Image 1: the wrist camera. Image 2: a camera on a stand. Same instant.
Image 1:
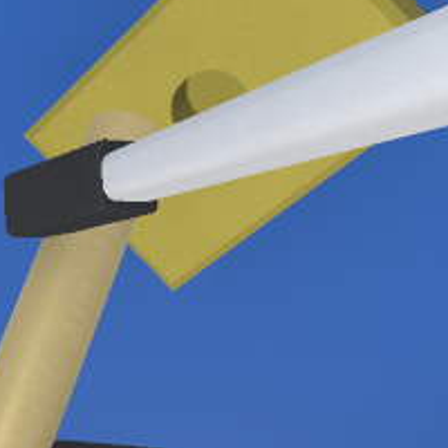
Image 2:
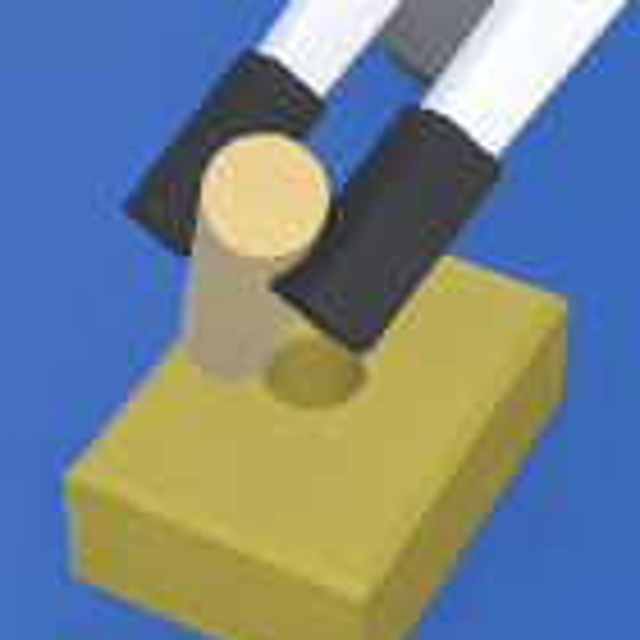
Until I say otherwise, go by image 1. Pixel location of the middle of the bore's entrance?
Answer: (209, 107)

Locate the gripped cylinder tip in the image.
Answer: (125, 135)

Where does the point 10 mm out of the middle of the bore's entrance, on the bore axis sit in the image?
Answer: (199, 123)

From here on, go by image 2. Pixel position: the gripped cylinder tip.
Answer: (231, 328)

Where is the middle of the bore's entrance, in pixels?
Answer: (314, 372)

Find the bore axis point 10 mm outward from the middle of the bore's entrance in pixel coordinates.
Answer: (314, 318)

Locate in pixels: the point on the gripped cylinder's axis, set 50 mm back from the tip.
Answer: (254, 239)

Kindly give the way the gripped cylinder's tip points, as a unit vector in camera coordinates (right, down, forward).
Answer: [-0.07, 0.32, 0.95]

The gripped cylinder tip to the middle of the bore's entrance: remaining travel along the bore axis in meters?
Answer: 0.0130 m

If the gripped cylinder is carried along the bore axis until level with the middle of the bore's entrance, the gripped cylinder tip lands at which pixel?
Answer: (232, 399)

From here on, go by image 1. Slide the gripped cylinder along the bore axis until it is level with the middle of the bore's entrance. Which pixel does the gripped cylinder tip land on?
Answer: (142, 116)

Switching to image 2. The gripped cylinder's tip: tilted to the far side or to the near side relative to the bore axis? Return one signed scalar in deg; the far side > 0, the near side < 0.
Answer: 34.3

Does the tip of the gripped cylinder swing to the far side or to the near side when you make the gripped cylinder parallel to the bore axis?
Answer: near side

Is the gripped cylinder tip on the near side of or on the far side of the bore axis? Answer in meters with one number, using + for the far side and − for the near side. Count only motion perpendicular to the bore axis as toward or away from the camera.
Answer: -0.0049

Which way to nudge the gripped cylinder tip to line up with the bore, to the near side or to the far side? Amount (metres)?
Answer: far side, 0.0049 m

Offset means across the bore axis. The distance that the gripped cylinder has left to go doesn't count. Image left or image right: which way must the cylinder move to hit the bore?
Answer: Image right

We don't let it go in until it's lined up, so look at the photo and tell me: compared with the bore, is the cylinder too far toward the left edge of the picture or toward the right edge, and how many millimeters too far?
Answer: Toward the left edge, 10.9 mm

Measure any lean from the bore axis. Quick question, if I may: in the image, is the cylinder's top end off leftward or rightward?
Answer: It is off 3.9° rightward.

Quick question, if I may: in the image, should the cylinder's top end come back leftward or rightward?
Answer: It should come back 3.9° leftward.

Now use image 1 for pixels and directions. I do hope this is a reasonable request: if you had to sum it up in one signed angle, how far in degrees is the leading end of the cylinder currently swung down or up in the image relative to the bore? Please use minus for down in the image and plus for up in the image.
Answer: +34.5°

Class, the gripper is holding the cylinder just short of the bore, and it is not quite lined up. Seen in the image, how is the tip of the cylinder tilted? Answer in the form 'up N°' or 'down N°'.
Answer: up 34.5°

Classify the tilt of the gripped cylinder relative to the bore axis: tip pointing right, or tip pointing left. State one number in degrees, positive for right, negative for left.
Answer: 1.2
